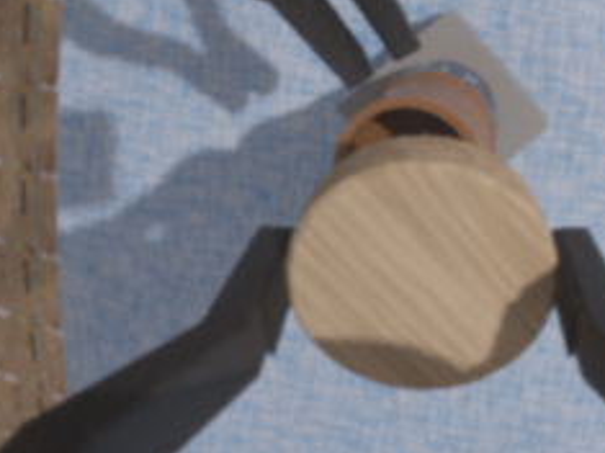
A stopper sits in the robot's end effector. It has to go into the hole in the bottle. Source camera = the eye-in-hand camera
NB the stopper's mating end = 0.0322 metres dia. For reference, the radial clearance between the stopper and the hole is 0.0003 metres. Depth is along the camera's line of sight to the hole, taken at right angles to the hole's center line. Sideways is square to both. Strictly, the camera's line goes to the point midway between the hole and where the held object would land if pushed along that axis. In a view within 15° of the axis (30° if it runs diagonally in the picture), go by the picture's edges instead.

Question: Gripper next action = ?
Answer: Tilt the stopper's tail end 9.8° left and 4.8° towards the camera, pivoting on its leading end. Shift the stopper 6.4 mm left and 5.3 mm away from the camera. Then slide it straight in.

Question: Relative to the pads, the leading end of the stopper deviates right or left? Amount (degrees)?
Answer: 0.0°

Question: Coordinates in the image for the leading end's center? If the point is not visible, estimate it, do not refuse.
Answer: (425, 198)

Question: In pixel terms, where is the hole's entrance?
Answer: (406, 172)

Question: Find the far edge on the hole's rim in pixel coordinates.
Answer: (377, 226)

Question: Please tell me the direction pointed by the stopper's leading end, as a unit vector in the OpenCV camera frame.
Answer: [0.00, -0.30, 0.95]

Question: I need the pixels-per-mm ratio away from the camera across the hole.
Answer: 3.9

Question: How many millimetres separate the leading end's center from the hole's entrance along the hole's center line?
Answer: 27.5 mm

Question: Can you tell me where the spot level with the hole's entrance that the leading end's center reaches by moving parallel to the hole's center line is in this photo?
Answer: (439, 166)
